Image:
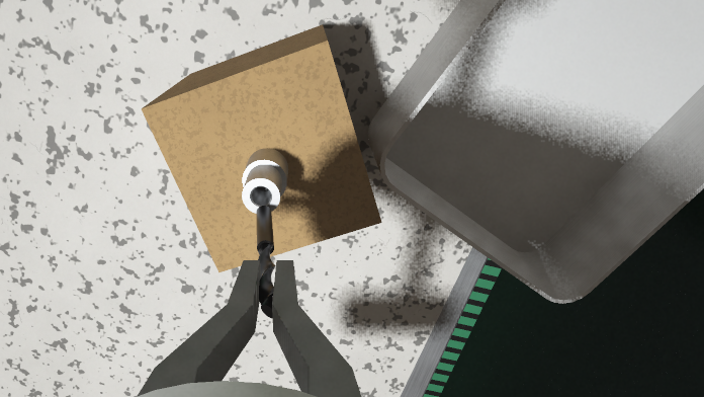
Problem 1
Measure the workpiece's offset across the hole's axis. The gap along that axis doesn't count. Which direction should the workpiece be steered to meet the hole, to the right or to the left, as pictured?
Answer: It should be steered to the left.
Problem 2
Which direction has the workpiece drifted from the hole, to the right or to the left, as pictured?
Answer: It has drifted to the right.
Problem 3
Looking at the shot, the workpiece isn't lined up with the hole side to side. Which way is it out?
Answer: Right
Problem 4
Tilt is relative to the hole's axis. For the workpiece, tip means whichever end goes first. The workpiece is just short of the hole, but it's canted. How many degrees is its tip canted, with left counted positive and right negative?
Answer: +6°
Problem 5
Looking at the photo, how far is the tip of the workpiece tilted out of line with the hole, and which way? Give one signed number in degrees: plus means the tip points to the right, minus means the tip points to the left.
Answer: -6°
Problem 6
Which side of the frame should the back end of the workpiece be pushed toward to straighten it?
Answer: Left
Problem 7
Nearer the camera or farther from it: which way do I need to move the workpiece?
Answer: Nearer the camera.
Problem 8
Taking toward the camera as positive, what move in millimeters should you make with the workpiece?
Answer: 5.4 mm
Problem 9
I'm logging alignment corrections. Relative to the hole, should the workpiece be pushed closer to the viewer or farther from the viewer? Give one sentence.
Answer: It should be pushed closer to the viewer.
